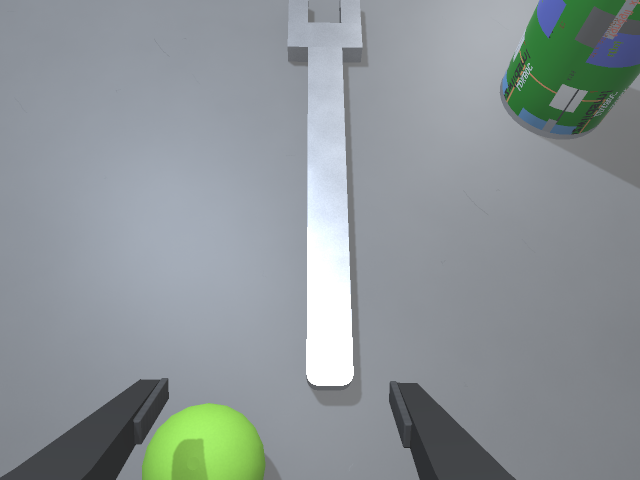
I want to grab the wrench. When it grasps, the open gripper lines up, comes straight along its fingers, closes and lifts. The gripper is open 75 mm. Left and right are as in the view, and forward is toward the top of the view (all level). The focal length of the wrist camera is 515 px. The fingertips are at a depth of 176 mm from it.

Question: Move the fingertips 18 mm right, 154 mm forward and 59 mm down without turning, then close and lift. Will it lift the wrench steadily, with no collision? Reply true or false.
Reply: true

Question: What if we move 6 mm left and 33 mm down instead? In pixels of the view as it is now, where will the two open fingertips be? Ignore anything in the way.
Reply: (173, 402) and (361, 405)

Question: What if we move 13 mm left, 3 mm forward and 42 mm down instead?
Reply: (162, 398) and (343, 400)
